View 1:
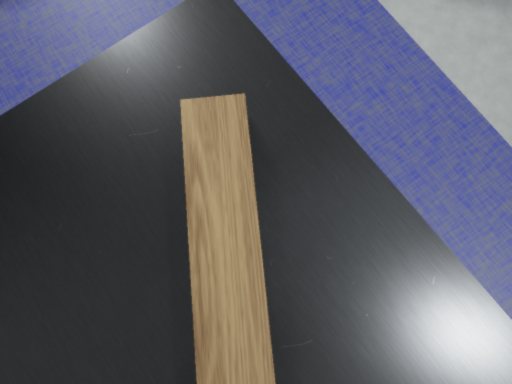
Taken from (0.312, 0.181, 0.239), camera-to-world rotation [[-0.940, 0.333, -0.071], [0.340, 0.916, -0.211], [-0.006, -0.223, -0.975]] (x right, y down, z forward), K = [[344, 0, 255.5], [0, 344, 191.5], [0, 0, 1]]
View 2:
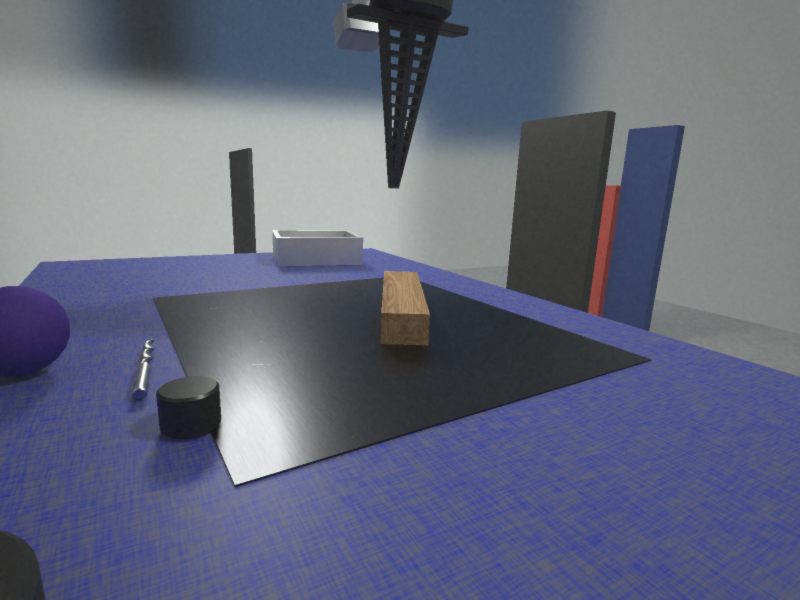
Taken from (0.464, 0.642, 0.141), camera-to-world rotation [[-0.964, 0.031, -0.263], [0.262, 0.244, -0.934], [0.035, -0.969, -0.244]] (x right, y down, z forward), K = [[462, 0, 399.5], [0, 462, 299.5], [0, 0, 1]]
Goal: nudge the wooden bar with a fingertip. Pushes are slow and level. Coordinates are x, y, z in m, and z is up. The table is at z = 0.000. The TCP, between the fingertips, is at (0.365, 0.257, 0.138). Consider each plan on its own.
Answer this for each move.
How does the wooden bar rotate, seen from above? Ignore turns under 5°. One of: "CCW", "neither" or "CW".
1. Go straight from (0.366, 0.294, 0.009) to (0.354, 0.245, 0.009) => neither
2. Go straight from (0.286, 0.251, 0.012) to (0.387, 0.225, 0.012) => CW
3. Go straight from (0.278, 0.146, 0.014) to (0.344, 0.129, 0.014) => CCW
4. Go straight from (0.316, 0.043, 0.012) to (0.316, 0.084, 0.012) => neither
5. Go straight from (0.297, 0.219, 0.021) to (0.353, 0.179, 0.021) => CW
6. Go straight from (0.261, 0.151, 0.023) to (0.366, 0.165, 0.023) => CCW
